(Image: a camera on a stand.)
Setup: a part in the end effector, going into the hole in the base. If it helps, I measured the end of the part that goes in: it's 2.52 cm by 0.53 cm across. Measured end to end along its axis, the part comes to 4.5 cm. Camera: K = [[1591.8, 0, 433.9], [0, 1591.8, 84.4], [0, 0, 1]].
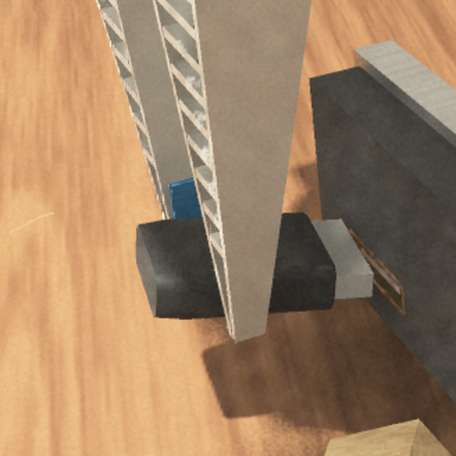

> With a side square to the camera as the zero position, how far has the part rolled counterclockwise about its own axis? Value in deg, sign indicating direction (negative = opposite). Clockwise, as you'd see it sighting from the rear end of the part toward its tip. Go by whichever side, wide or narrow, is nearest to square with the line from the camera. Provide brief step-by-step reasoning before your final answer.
Across its tip, its midline runs from (356, 267) to (358, 245)
Square to the camera, that would run from (357, 269) to (356, 244)
So it's rolled about 28° clockwise
Answer: -28

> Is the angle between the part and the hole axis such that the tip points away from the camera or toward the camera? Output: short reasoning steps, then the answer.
If it were straight, the part would be seen about 72° from end-on
It's seen about 74° from end-on
Its rear end leans 74 - 72 = 2° away from the camera, so its tip points toward the camera
Answer: toward

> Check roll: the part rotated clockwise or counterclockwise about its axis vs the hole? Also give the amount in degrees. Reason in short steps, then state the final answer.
Across its tip, its midline runs from (356, 267) to (358, 245)
Matched to the hole, that would run from (356, 267) to (358, 245)
So it's rolled about 0°
Answer: 0°

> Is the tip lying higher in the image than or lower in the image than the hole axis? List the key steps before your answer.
Tip at (357, 256), hole at (376, 270)
Gap along the axis ≈ 3.3 mm
Pushed straight in, it lands at (371, 252)
Its miss has a component of 19.1 px up in the image
Scale that way ≈ 4.73 px/mm
Offset = 19.1 / 4.73 = 4.0 mm
Answer: higher

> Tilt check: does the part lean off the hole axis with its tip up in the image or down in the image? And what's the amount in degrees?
12° down

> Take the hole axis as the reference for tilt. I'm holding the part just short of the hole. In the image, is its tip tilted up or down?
Down

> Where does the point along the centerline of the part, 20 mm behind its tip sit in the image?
(264, 262)

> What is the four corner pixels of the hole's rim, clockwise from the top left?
(351, 233), (401, 286), (403, 310), (353, 256)

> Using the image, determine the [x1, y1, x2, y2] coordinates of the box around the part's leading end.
[340, 219, 374, 296]

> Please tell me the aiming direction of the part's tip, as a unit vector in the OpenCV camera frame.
[0.94, -0.02, 0.33]

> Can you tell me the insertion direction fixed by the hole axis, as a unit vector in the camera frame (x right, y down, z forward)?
[0.90, -0.23, 0.38]

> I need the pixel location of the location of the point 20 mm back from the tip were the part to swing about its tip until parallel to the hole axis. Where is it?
(268, 282)
